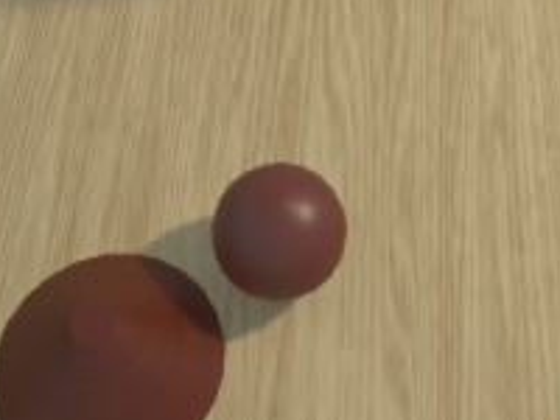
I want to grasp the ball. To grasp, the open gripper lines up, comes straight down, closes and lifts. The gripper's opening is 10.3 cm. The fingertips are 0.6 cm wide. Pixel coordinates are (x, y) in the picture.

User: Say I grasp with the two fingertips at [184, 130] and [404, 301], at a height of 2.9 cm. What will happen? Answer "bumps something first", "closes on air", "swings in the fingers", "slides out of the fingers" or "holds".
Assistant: holds
